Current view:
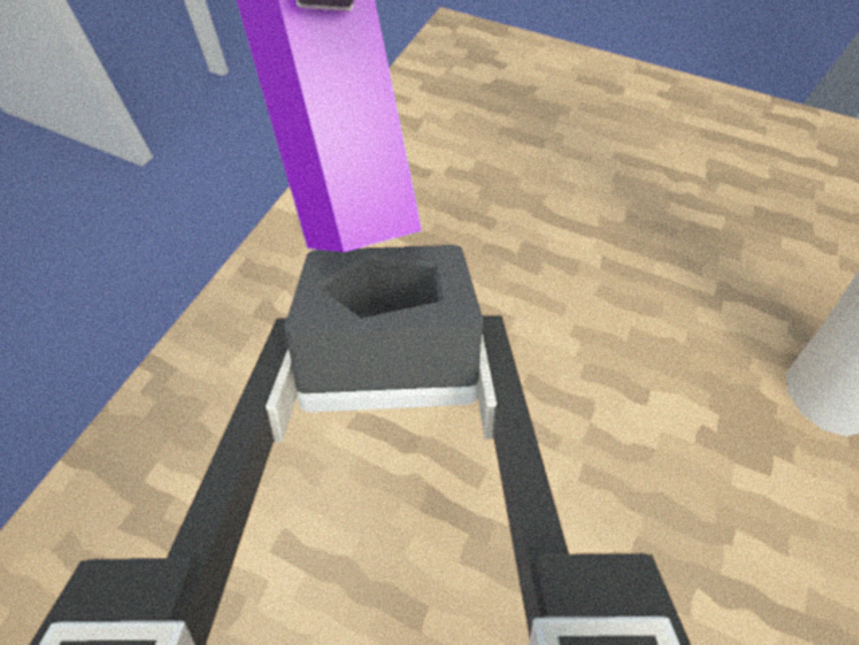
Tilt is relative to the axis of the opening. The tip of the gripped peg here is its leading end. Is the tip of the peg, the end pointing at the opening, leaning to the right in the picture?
Yes
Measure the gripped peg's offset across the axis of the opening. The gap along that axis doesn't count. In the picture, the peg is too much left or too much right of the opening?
Too much left
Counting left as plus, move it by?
-3.0 mm
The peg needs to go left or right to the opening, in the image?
Right
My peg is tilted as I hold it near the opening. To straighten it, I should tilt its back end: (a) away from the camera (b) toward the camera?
b
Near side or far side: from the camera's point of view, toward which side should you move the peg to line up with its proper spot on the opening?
Near side
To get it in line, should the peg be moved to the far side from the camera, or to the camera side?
To the camera side, 4.8 mm.
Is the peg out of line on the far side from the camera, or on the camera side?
On the far side from the camera, 4.8 mm.
